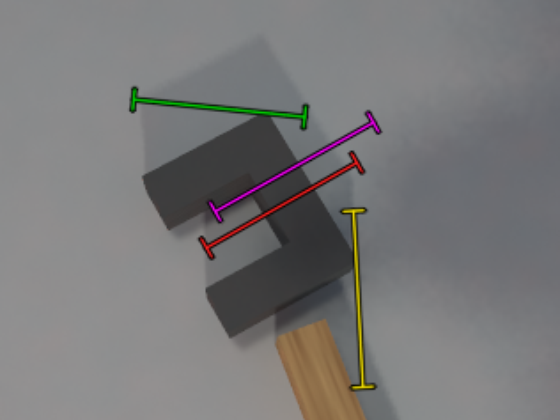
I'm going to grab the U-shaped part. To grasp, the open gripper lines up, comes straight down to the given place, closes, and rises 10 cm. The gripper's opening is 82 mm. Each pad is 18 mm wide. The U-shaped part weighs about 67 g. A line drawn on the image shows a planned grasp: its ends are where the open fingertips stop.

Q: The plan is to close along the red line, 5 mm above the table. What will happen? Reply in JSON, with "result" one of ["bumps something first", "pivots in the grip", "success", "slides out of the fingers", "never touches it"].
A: {"result": "success"}
